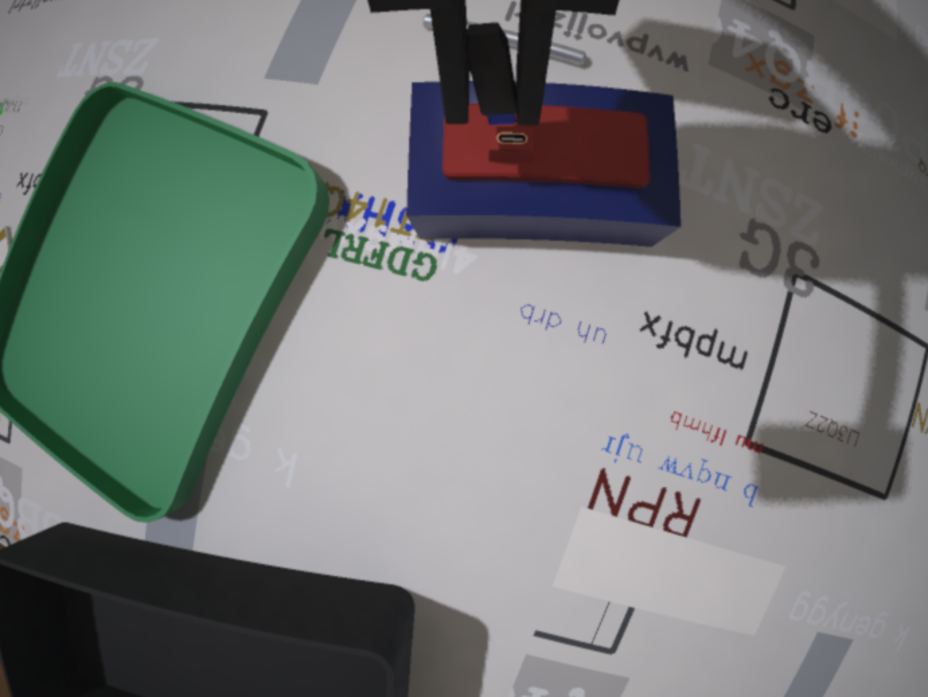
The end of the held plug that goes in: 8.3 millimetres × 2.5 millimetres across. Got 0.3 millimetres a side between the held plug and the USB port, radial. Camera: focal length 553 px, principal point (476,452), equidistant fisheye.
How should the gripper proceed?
Tilt the held plug's top 9 degrees to the right and 14 degrees nearer to the camera, pivoting on its bottom. Move the held plug 3.3 mm to the right and 0.7 mm further from the camera. Then guide it straight in.
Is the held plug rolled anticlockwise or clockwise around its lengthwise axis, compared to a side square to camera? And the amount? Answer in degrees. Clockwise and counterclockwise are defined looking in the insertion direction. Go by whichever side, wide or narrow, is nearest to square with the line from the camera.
clockwise, 9 degrees
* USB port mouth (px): (511,138)
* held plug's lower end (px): (502,121)
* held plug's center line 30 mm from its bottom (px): (488,52)
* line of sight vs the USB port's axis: 23 degrees
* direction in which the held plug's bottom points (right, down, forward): [0.16, 0.09, 0.98]
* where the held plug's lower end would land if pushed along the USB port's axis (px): (501,139)
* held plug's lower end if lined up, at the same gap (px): (513,120)
